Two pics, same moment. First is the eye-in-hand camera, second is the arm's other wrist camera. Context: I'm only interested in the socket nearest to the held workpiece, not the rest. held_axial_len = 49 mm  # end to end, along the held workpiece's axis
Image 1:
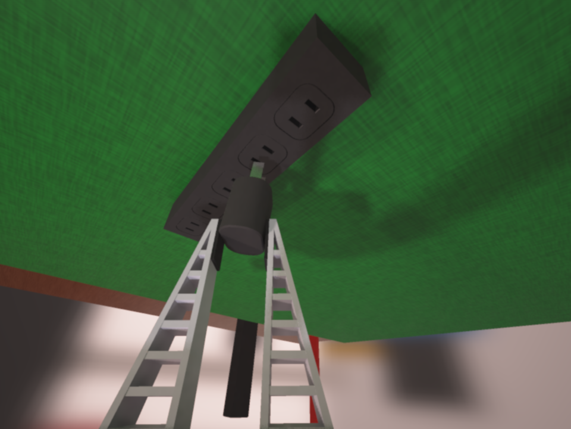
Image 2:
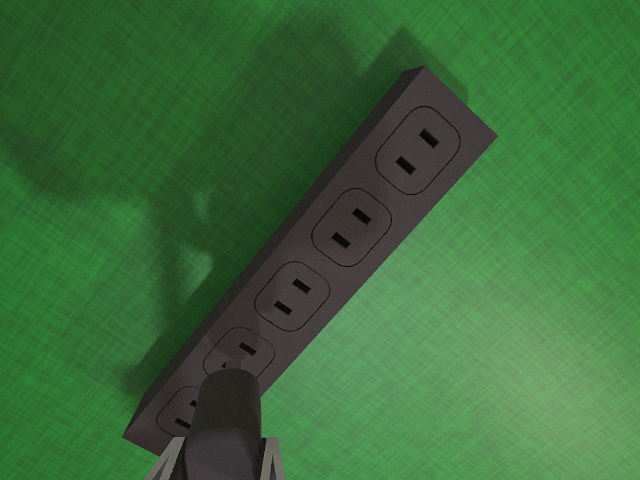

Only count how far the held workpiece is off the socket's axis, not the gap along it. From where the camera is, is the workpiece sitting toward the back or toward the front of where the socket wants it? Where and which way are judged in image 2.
front
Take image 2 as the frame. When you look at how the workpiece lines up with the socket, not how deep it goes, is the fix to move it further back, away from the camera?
Yes
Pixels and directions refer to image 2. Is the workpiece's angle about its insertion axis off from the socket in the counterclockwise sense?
Yes.
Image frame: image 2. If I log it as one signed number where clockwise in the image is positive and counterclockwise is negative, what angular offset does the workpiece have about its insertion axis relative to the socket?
-39°
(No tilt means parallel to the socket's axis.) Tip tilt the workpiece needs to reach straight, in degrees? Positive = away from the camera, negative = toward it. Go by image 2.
-4°
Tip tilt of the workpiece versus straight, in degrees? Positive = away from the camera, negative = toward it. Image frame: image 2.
+4°
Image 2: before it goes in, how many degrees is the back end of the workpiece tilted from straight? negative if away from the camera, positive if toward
+4°
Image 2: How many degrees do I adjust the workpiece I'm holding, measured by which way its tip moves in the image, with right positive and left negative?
4°
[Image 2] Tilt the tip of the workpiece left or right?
Right
